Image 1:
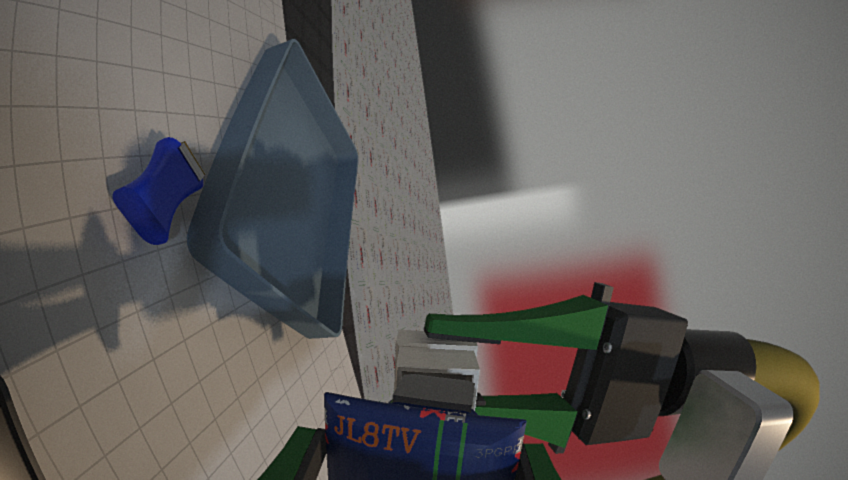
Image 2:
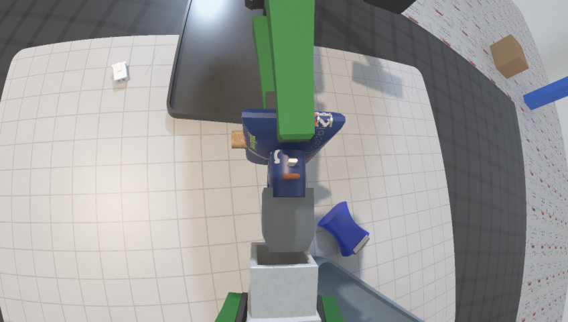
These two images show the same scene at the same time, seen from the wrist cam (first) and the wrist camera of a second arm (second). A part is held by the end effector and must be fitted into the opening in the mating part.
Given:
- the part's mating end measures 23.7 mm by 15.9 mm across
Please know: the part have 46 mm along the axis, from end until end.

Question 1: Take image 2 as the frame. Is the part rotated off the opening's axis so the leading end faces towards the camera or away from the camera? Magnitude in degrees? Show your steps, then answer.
If it were straight, the part would be seen about 73° from end-on
It's seen about 83° from end-on
Its rear end leans 83 - 73 = 10° away from the camera, so its leading end points towards the camera
So: 10° towards

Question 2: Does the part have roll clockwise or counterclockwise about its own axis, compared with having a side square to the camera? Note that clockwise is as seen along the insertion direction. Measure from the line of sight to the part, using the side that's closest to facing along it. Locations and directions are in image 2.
counterclockwise

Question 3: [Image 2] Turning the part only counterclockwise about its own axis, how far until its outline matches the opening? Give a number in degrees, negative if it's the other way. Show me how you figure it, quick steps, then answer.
Across its leading end, its midline runs from (267, 248) to (302, 248)
Matched to the opening, that would run from (267, 248) to (302, 248)
So it's rolled about 0°
So: 0

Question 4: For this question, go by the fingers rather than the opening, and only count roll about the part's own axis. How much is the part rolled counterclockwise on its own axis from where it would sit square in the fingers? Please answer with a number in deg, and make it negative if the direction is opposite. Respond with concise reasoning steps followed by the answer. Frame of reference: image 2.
Across its leading end, its midline runs from (267, 248) to (302, 248)
Square in the fingers, that would run from (267, 248) to (302, 248)
So it's rolled about 0°
So: 0

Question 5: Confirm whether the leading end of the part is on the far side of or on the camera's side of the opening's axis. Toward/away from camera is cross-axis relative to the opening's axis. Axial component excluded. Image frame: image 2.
camera's side

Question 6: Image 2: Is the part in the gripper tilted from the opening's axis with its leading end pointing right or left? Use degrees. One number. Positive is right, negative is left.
1
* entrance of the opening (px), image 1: (436, 394)
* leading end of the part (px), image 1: (439, 393)
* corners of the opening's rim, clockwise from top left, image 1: (402, 372), (472, 375), (468, 415), (400, 412)
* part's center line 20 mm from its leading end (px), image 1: (430, 421)
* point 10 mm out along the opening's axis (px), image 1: (436, 408)
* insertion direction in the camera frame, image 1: [-0.01, -0.11, 0.99]
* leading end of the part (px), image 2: (285, 248)
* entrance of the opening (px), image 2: (280, 252)
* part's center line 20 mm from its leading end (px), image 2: (284, 192)
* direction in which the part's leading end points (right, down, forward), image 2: [0.01, 0.98, -0.19]
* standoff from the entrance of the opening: 1.8 mm
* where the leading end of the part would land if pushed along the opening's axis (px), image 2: (285, 253)
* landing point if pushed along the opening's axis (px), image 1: (439, 390)
